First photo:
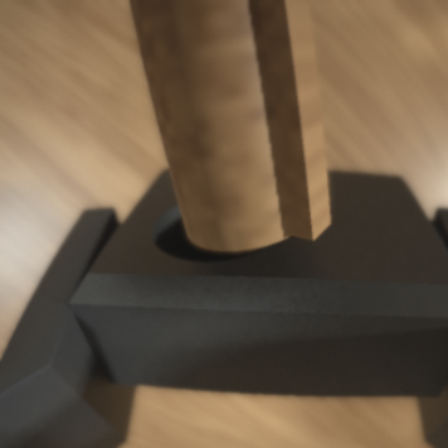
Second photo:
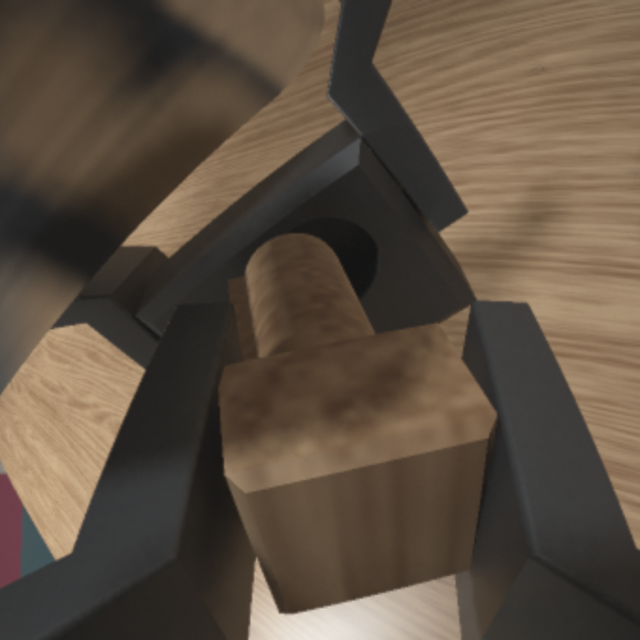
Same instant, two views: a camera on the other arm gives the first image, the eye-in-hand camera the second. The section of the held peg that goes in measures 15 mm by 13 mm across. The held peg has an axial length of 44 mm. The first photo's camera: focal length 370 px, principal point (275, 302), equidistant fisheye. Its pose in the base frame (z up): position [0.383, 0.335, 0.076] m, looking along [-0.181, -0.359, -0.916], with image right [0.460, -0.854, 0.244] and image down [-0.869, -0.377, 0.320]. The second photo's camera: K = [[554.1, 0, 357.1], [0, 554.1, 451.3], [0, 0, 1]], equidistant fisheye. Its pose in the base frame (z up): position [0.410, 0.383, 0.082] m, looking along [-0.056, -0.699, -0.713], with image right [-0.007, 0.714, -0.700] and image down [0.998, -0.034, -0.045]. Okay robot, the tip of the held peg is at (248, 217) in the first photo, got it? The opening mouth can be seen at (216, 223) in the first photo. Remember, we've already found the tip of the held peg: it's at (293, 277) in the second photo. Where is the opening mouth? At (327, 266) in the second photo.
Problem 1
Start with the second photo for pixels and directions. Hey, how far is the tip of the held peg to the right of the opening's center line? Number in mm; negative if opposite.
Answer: -5
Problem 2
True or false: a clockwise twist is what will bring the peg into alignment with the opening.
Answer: False
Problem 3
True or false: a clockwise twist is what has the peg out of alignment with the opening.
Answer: True
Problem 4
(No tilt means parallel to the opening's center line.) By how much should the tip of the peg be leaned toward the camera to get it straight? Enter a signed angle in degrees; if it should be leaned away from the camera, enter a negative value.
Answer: 3°
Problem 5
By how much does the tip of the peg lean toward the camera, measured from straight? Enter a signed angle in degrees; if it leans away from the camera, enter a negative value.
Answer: -3°
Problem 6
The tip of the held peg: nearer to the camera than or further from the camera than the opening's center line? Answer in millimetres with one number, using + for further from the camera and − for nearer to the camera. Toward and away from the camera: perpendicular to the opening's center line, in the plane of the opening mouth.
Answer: 0
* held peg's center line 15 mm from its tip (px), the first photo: (220, 70)
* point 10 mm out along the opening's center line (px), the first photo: (209, 138)
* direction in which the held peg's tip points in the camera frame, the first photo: [0.13, 0.76, 0.64]
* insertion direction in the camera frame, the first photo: [-0.01, 0.74, 0.67]
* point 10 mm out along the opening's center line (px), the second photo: (331, 303)
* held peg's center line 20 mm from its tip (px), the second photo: (318, 358)
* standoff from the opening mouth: 2 mm
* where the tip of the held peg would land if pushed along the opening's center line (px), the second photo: (293, 269)
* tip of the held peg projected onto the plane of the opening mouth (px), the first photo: (249, 236)
